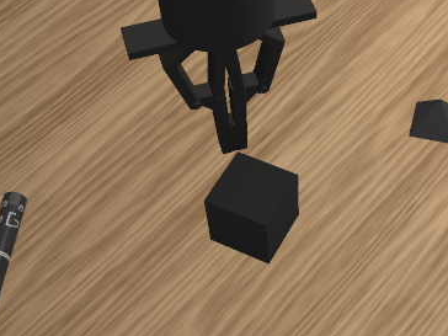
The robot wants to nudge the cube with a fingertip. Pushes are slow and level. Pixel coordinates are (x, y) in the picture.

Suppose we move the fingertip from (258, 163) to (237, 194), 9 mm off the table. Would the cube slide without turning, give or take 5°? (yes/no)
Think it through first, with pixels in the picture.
In the picture, it goes mostly down.
The center of mass is at (253, 207). Projected to the push's height, it's at (254, 219).
The push's line passes left of the center of mass.
Pushing down, left of the center of mass, turns it counterclockwise.
Answer: no
